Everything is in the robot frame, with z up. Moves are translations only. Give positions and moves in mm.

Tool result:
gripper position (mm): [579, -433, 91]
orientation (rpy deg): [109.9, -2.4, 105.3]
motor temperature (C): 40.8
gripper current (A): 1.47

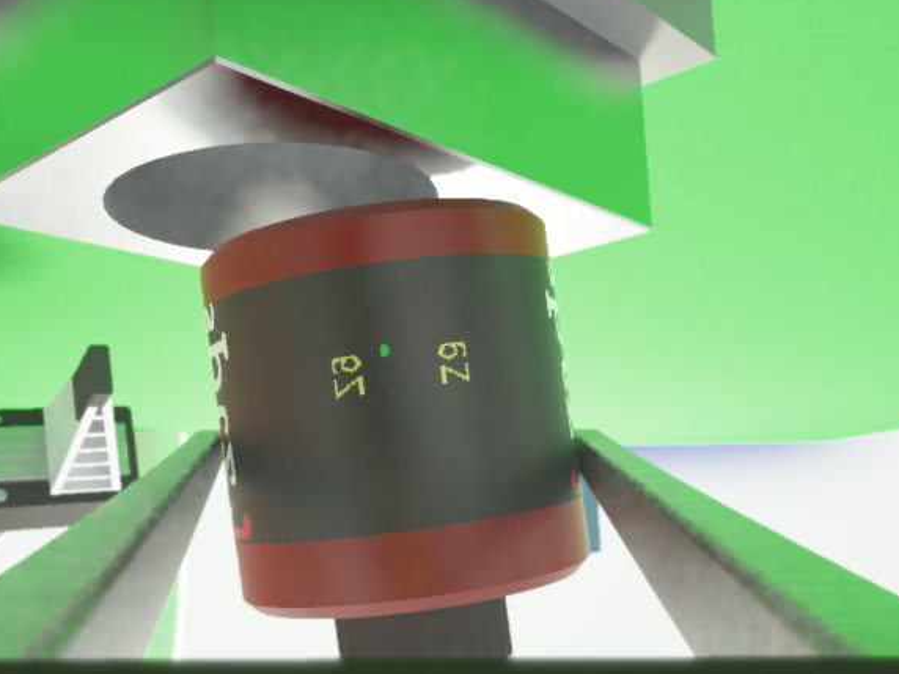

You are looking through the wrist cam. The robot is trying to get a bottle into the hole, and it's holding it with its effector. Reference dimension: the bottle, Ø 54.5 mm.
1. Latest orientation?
[109.9, -2.4, 105.3]
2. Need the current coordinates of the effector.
[579, -433, 91]
